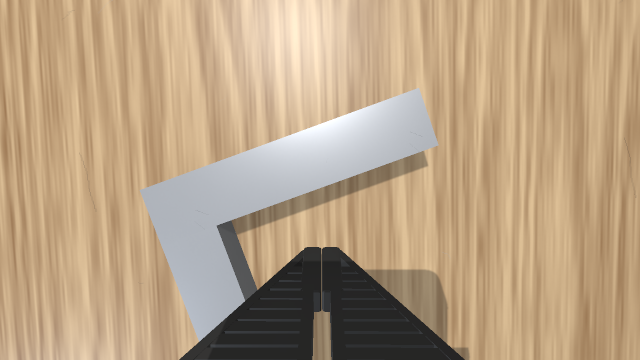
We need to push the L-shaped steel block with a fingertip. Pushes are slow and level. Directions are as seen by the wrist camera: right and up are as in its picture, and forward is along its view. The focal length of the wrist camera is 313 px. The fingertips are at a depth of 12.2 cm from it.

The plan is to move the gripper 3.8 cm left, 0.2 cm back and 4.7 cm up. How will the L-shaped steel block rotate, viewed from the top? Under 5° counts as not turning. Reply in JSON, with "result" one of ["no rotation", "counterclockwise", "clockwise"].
{"result": "counterclockwise"}
